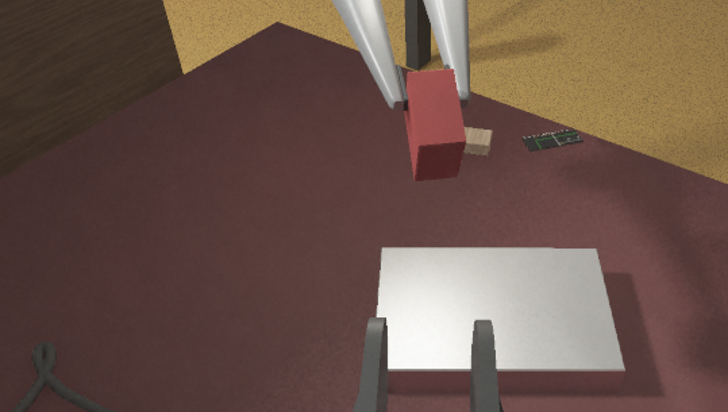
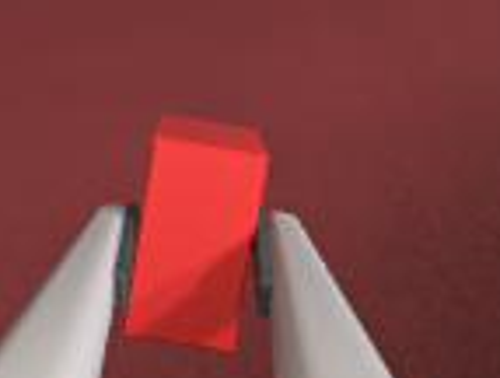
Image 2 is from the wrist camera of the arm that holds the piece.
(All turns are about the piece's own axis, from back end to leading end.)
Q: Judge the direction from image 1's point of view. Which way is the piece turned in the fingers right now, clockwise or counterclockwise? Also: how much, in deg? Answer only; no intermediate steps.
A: Counterclockwise, 7°

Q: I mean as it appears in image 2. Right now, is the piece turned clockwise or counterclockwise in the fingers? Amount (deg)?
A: Clockwise, 7°
